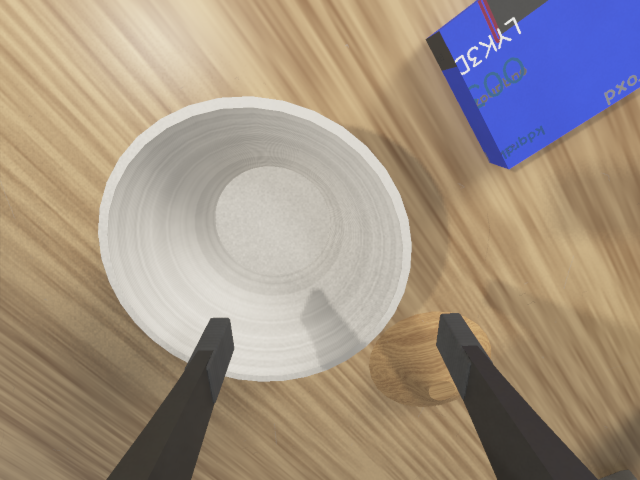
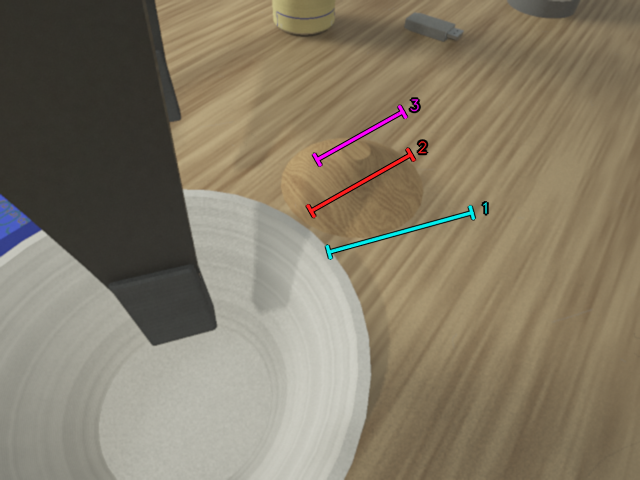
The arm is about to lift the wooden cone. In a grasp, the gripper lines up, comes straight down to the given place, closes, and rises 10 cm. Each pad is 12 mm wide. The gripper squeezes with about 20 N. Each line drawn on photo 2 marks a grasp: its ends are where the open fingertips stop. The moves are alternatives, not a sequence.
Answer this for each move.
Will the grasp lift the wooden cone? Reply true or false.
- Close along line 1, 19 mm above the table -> false
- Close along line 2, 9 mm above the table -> false
